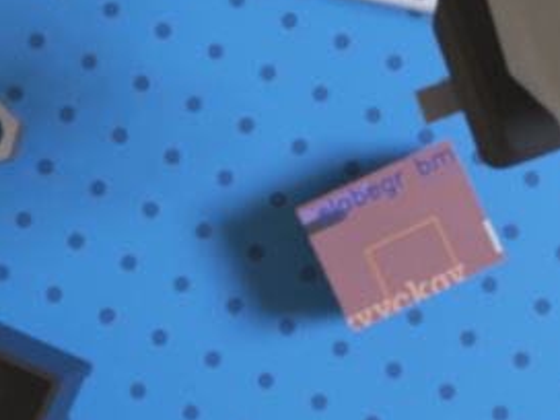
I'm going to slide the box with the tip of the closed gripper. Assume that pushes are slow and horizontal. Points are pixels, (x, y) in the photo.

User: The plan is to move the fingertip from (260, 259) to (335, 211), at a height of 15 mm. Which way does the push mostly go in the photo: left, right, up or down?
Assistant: right

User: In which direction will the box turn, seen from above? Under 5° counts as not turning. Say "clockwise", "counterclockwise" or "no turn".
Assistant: clockwise
